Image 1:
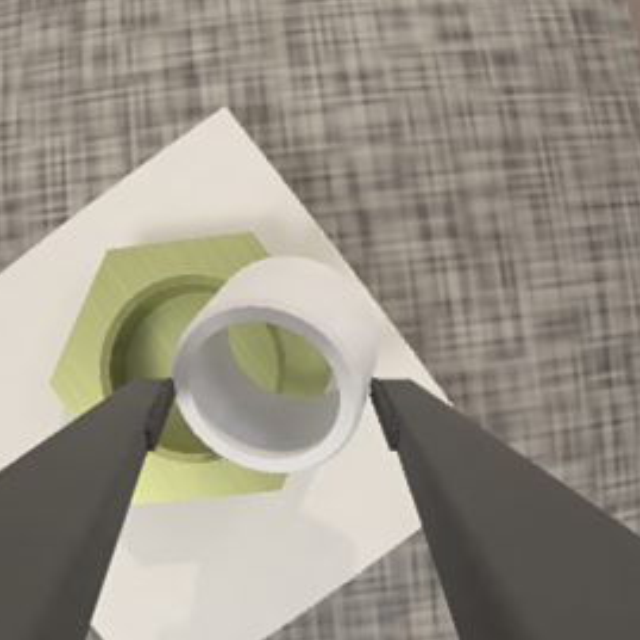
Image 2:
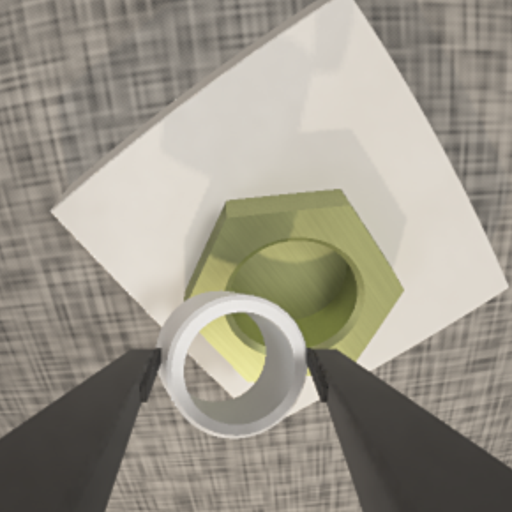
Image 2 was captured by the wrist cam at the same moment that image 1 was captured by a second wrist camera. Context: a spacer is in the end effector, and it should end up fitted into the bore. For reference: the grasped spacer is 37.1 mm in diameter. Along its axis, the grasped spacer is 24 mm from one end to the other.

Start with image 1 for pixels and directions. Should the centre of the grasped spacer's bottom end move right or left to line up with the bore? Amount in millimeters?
left, 24.1 mm

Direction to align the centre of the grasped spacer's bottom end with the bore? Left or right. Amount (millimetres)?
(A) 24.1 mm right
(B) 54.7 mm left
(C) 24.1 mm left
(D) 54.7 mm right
C

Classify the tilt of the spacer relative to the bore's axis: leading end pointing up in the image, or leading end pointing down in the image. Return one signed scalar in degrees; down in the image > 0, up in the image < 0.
-28

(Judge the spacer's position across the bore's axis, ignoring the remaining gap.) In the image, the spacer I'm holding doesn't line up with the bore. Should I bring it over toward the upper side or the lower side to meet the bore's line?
lower

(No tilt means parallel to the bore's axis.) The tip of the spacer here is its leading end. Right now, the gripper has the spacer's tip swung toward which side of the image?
Right
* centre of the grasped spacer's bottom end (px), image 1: (293, 339)
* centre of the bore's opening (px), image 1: (191, 368)
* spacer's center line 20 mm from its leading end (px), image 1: (268, 383)
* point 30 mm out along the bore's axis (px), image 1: (171, 367)
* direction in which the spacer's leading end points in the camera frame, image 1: [0.26, -0.37, 0.89]
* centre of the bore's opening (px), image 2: (295, 302)
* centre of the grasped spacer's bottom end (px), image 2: (218, 353)
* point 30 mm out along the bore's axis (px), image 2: (307, 362)
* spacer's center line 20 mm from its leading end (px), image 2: (236, 366)
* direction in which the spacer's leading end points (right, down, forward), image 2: [-0.26, -0.04, 0.97]
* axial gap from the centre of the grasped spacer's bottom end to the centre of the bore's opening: 17.9 mm
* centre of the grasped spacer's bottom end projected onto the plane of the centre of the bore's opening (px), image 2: (218, 319)
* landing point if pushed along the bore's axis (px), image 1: (292, 342)
